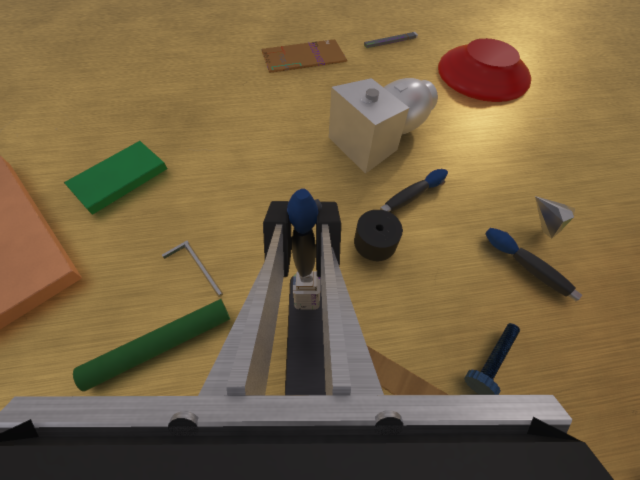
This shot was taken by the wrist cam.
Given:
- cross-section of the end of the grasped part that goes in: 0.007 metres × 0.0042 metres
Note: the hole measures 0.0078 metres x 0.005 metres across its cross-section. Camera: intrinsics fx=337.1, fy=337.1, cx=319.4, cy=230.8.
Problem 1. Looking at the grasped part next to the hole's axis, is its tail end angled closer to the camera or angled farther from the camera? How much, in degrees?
0°
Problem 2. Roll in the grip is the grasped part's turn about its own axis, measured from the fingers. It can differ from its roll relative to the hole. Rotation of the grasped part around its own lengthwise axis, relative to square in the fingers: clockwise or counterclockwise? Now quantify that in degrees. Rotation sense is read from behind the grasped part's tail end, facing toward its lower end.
counterclockwise, 27°
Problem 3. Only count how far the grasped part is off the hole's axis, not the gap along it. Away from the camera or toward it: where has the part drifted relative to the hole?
Toward it
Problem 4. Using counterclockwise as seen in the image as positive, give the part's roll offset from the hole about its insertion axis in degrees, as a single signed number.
27
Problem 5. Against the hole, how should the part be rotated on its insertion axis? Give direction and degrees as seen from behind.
Clockwise 27°
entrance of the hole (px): (306, 278)
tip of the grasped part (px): (304, 274)
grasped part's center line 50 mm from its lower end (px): (303, 227)
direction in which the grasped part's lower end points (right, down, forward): [-0.02, 0.54, 0.84]
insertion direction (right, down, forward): [-0.02, 0.54, 0.84]
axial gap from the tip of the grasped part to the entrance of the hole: 9.2 mm
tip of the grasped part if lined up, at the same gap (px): (306, 272)
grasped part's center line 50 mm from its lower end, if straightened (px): (303, 227)
